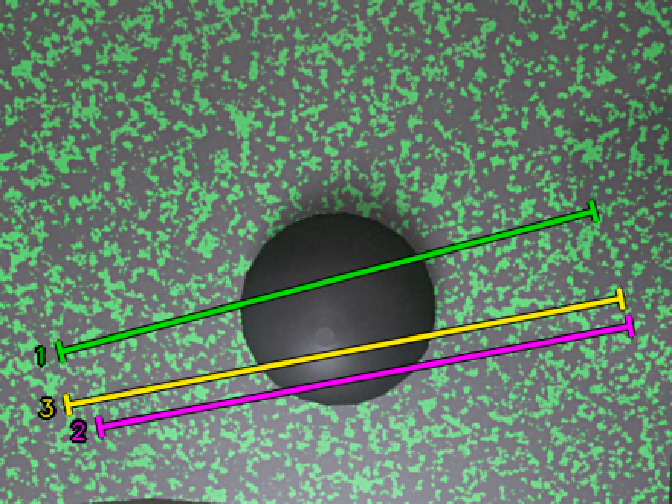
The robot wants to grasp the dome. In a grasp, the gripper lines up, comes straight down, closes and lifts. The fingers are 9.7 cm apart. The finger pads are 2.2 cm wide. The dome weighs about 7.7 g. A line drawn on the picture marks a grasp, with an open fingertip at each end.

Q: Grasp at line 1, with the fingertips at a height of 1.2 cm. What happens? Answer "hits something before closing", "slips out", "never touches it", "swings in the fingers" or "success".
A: slips out
